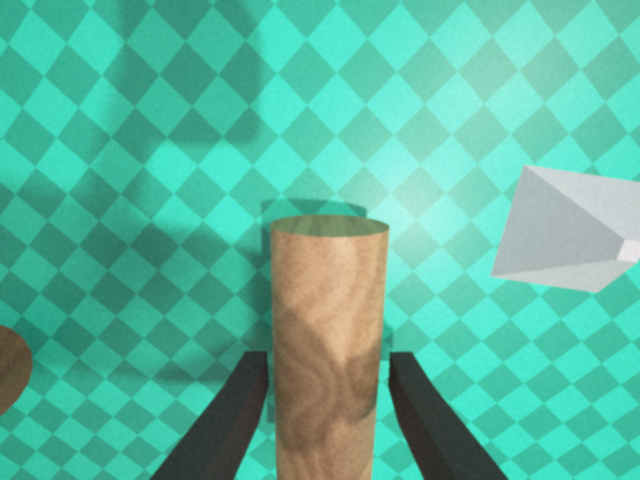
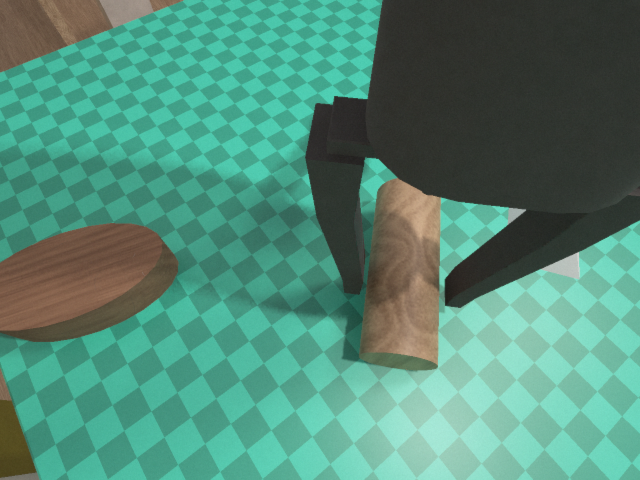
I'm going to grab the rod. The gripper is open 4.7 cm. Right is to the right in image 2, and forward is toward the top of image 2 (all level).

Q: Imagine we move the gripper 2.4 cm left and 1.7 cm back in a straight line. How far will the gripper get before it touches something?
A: About 0.7 cm
